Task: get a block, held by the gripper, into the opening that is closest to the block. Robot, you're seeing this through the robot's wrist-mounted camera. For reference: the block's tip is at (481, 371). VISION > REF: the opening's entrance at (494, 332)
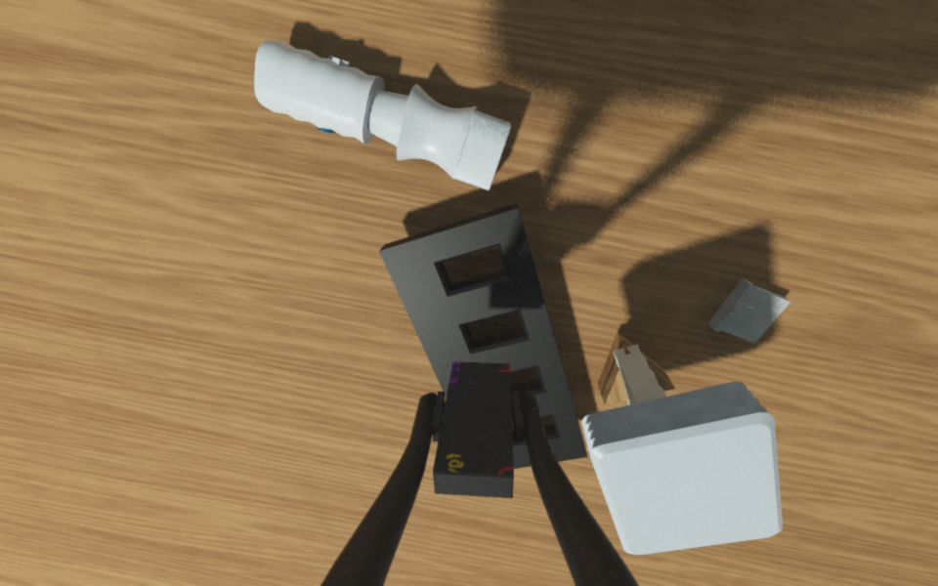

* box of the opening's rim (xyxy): [462, 312, 526, 350]
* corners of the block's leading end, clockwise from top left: (454, 362), (508, 363), (508, 381), (455, 379)
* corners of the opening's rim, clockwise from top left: (462, 326), (518, 312), (526, 338), (472, 350)
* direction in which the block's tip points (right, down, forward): [0.08, -0.46, 0.89]
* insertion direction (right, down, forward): [0.08, -0.44, 0.89]
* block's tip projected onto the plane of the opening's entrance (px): (484, 328)
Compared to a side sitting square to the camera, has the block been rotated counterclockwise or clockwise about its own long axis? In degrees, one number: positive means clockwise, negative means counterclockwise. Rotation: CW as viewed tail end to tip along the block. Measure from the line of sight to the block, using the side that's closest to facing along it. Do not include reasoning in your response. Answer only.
-4
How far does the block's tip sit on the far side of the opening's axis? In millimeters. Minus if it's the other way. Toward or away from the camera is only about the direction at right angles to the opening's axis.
-1
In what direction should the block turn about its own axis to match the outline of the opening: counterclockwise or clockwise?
counterclockwise
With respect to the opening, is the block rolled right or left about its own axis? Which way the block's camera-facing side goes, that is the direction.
right
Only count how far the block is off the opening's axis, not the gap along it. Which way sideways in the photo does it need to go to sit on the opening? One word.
right
